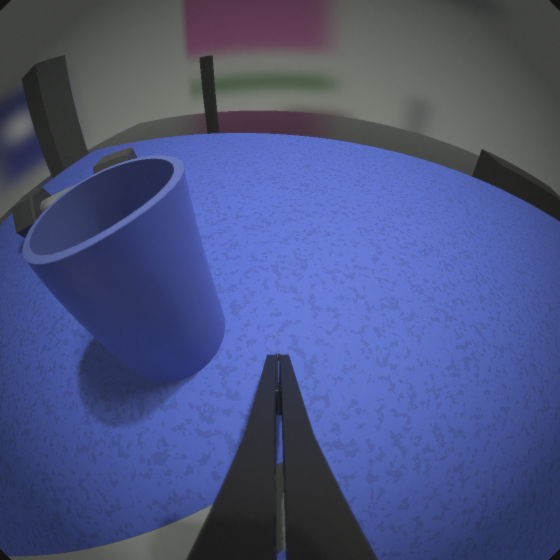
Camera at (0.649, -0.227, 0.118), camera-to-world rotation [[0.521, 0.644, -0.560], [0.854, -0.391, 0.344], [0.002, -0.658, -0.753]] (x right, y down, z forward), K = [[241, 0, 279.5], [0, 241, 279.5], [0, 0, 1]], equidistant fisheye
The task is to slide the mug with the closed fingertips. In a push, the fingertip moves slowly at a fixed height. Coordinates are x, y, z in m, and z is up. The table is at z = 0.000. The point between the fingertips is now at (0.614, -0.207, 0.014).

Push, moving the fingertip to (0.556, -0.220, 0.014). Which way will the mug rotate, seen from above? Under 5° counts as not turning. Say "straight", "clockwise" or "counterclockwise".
counterclockwise

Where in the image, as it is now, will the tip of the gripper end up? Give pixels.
(205, 290)

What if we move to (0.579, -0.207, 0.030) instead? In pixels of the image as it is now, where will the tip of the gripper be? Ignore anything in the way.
(238, 290)
